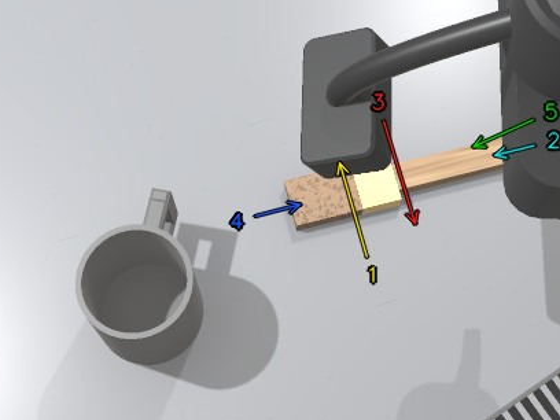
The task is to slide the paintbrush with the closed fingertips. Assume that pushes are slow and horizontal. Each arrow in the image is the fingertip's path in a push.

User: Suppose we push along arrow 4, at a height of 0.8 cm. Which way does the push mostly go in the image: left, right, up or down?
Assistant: right

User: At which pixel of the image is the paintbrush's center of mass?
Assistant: [389, 181]

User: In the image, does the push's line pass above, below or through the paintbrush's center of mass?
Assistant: Through it

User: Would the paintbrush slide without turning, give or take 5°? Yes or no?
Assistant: Yes
